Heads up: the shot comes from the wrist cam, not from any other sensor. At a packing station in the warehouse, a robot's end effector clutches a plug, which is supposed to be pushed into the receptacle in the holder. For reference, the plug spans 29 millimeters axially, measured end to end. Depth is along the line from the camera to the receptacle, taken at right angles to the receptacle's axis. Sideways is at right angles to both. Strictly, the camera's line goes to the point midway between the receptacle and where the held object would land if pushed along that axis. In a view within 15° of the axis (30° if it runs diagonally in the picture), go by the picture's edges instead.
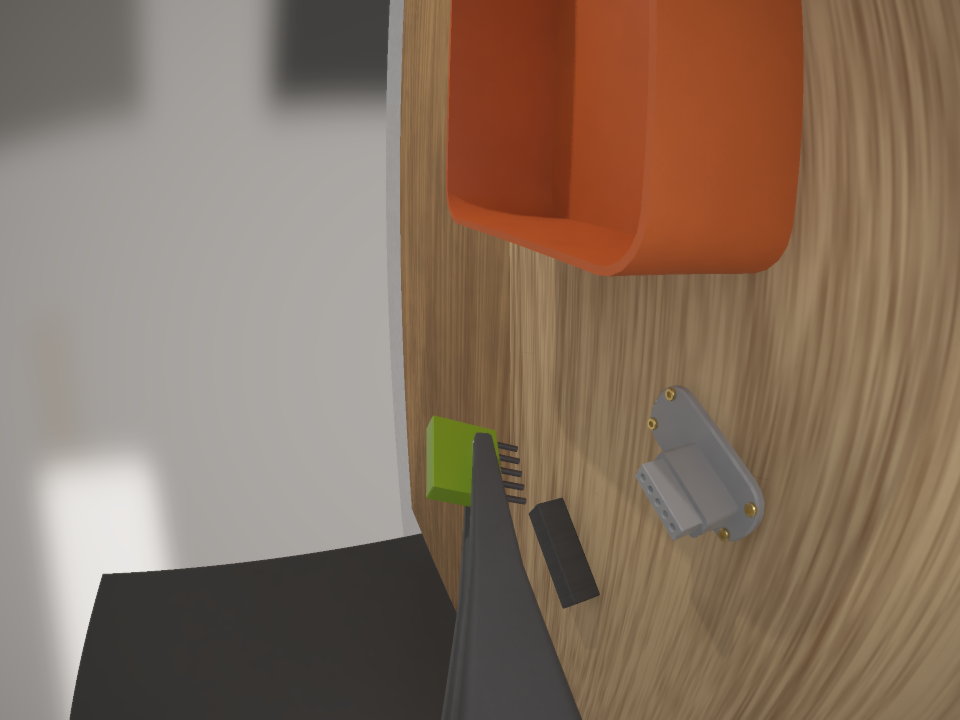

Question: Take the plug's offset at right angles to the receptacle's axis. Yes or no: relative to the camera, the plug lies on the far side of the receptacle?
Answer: Yes

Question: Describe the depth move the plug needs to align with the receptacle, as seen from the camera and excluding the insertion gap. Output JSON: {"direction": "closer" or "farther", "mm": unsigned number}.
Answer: {"direction": "closer", "mm": 7}

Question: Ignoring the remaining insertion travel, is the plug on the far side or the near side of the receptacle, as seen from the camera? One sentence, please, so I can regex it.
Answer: It is on the far side.

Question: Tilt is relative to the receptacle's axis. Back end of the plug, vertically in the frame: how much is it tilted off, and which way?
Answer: 21°, up

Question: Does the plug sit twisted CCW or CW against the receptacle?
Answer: It sits twisted 2° CCW.

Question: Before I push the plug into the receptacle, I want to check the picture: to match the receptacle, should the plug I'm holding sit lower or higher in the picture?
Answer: lower

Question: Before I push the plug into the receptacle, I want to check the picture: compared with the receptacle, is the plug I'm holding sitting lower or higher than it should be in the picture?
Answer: higher
